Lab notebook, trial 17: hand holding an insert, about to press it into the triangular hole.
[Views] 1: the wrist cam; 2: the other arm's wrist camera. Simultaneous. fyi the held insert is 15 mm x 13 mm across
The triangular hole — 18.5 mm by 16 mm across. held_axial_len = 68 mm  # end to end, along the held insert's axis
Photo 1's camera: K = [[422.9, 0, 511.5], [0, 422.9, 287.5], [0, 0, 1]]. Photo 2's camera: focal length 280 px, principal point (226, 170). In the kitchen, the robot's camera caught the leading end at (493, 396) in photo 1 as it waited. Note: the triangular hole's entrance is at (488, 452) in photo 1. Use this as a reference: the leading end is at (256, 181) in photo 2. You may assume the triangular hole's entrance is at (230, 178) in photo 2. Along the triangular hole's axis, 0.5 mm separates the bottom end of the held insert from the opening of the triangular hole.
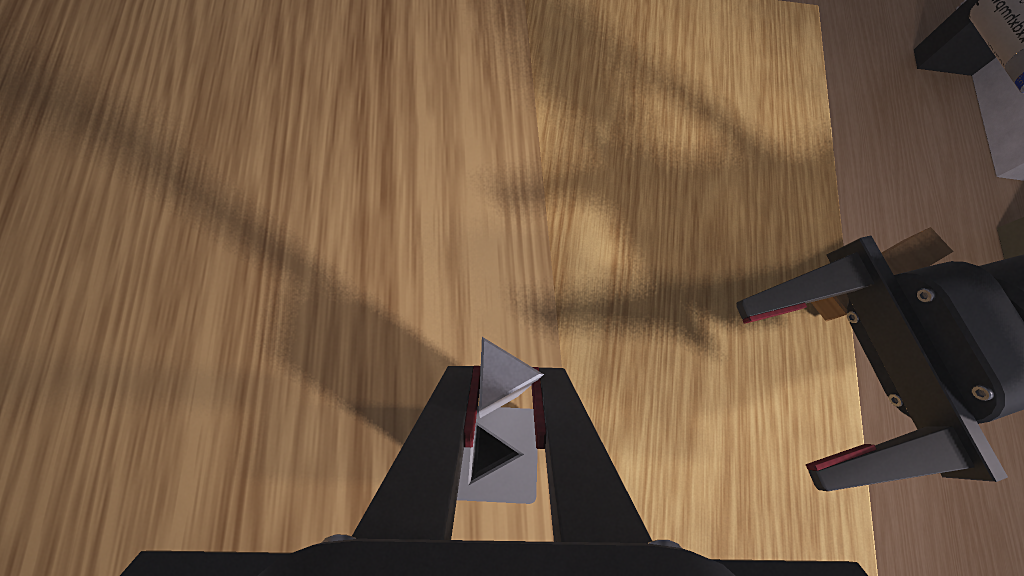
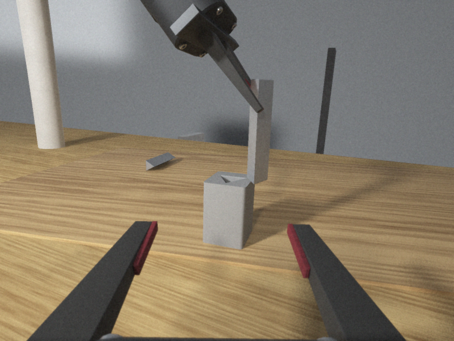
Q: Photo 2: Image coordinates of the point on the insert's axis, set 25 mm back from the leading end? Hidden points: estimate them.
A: (257, 146)

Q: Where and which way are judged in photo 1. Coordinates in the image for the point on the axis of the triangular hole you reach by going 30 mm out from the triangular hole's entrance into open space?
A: (484, 458)

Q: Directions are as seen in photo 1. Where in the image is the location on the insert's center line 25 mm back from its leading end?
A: (495, 390)

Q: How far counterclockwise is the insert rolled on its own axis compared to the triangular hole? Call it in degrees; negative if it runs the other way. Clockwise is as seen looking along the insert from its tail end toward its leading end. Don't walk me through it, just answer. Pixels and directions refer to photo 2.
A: 2

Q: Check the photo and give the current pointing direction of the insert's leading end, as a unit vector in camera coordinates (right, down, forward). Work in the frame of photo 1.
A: [-0.07, 0.31, 0.95]

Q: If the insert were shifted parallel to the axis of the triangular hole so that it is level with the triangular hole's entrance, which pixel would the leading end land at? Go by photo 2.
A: (256, 181)

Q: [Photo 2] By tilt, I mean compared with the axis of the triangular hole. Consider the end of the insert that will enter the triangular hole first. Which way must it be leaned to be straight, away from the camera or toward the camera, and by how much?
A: Toward the camera, 3°

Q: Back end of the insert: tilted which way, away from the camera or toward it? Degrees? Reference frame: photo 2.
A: Toward the camera, 3°

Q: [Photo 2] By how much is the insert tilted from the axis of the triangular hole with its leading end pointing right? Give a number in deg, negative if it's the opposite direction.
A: 1

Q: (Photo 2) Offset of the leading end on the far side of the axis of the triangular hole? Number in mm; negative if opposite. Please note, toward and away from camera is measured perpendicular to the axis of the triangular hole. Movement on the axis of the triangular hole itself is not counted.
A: -4.7

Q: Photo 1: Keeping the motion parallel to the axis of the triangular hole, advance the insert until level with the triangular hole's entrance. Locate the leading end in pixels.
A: (493, 396)

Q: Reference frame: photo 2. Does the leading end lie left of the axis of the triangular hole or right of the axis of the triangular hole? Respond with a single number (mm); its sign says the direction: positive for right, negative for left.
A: 18.1
